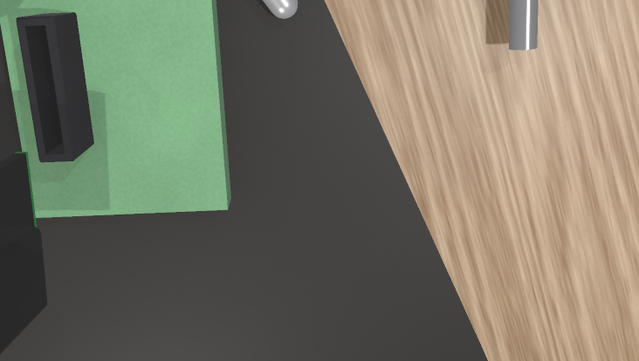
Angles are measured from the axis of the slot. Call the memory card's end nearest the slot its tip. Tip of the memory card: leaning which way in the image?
Left

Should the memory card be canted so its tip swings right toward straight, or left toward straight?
Right

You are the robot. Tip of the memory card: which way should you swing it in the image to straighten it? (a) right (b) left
a

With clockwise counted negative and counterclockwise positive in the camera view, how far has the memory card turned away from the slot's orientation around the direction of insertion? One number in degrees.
-2°

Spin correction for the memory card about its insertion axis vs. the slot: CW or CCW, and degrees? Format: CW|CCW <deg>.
CCW 2

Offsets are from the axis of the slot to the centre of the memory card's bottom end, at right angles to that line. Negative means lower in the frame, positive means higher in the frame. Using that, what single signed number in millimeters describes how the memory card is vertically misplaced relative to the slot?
-22 mm

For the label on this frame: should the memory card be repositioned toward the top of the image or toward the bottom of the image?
Top
